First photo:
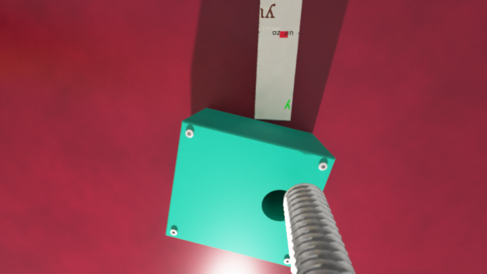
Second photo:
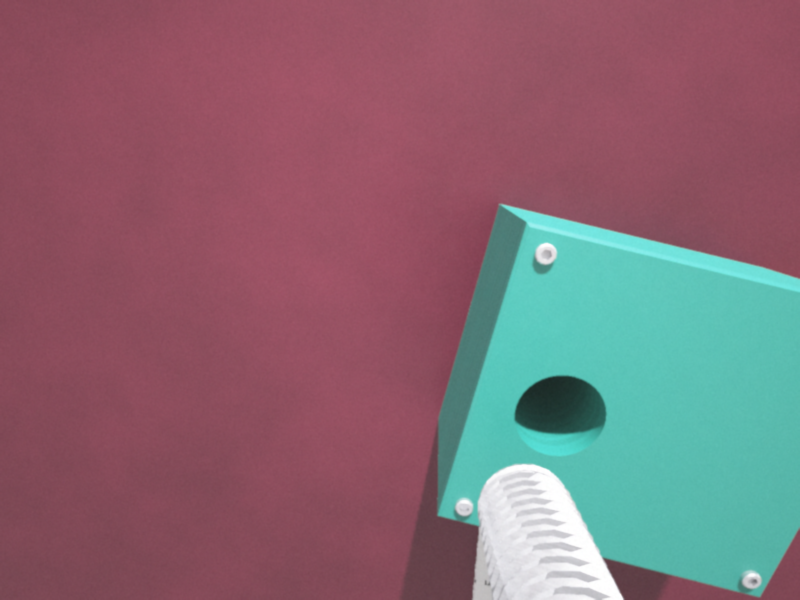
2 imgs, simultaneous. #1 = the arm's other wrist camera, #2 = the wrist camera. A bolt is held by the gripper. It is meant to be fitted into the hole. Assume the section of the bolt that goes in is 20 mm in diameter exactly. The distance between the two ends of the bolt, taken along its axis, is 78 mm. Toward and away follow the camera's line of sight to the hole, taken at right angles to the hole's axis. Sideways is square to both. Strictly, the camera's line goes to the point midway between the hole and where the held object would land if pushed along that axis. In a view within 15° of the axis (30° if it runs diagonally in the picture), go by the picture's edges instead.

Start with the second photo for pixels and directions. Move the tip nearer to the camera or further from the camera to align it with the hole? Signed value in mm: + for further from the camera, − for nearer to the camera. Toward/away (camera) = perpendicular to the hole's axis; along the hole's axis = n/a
-10
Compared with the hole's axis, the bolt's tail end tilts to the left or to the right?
right
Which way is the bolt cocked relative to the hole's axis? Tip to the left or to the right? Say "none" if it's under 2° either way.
left
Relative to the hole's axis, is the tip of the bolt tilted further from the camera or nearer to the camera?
further
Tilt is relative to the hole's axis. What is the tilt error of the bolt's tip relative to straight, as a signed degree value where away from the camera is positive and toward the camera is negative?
+6.2°
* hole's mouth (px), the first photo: [279, 205]
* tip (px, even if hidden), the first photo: [303, 198]
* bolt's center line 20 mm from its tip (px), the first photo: [312, 232]
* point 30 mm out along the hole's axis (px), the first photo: [285, 247]
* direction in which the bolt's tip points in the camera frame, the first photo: [0.10, -0.39, 0.92]
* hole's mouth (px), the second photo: [560, 416]
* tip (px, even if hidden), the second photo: [523, 504]
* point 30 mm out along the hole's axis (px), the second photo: [600, 502]
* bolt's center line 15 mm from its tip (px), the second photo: [538, 550]
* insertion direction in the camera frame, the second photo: [0.08, -0.27, 0.96]
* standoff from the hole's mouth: 14 mm
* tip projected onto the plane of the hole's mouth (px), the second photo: [513, 466]
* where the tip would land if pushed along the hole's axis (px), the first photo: [298, 184]
